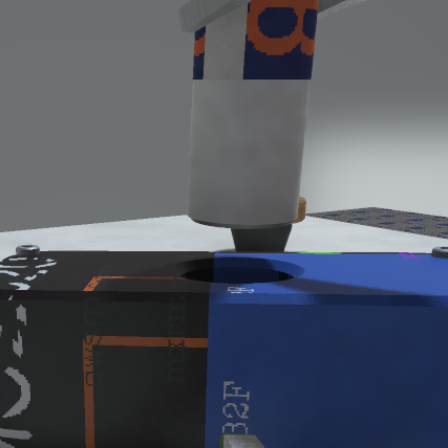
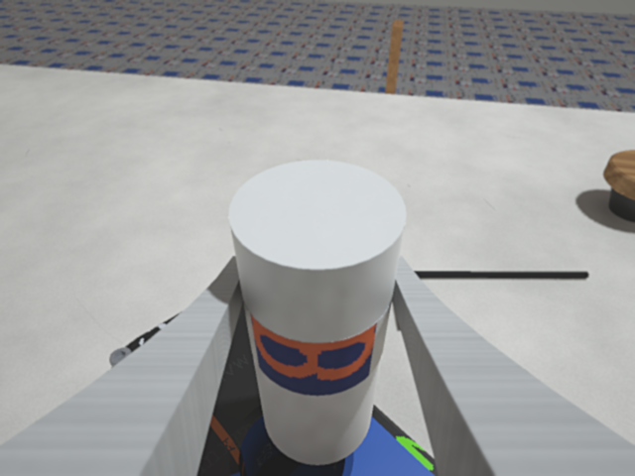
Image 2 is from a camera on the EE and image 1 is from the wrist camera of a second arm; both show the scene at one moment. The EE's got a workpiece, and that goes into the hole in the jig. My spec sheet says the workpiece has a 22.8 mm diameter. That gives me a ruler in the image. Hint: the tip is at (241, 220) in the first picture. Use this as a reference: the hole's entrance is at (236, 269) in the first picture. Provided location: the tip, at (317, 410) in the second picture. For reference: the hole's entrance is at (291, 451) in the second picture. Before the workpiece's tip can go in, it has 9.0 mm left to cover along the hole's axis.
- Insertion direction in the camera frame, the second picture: [0.00, 0.77, 0.63]
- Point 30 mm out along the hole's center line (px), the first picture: (242, 115)
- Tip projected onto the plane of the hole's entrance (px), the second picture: (317, 431)
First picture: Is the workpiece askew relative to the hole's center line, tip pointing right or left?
Left
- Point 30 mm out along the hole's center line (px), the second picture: (285, 372)
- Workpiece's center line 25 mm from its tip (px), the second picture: (317, 342)
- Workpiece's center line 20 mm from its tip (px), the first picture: (248, 119)
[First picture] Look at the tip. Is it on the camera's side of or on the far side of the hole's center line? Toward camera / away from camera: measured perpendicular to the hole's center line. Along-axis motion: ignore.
Far side
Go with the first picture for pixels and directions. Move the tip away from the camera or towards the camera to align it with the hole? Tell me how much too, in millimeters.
7 mm towards
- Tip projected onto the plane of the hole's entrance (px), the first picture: (239, 262)
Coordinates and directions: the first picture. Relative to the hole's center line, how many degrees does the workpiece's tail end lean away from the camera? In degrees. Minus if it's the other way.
-2
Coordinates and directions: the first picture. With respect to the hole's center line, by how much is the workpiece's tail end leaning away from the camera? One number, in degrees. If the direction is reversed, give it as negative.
-2
